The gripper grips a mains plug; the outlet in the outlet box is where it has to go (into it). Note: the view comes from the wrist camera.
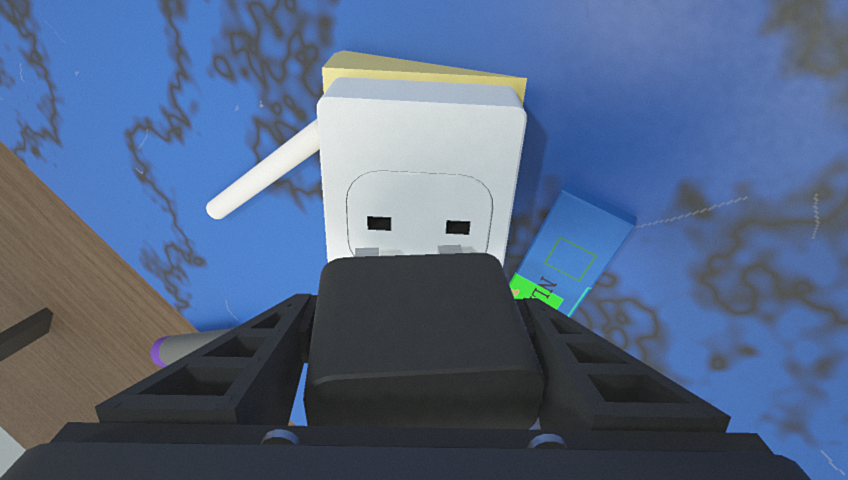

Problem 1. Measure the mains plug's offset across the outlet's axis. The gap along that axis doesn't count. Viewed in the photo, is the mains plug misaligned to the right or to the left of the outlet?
Left

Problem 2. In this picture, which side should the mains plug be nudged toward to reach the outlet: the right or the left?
It should be nudged toward the right.

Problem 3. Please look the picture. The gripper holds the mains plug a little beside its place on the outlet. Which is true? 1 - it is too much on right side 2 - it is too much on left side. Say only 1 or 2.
2

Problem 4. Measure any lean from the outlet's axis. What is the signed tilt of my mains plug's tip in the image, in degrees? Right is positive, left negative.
-7°

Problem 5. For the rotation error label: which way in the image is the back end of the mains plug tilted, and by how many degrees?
Right, 7°

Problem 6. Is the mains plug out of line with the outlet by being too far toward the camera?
No

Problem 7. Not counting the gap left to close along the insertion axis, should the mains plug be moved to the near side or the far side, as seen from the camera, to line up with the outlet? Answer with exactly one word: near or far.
near

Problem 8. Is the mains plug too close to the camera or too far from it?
Too far
